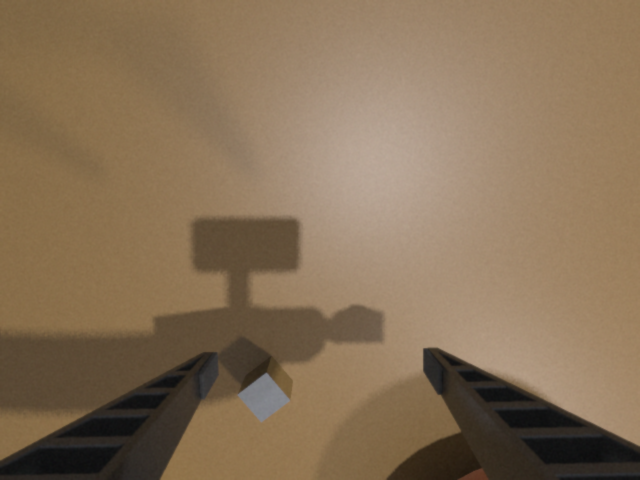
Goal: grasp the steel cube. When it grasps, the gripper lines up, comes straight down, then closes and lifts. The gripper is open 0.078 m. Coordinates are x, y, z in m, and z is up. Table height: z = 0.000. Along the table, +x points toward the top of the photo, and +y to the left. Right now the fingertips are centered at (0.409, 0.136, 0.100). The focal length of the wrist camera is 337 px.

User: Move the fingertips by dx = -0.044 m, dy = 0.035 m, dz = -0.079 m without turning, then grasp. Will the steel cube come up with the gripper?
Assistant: No

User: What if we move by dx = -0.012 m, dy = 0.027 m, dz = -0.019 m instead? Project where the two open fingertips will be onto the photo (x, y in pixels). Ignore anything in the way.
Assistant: (170, 369) and (347, 366)

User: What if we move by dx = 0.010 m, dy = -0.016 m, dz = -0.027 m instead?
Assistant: (271, 313) and (440, 310)

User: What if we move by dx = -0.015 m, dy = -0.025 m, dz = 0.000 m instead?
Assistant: (283, 400) and (484, 396)

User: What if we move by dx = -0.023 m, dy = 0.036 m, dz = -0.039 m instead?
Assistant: (171, 369) and (326, 366)
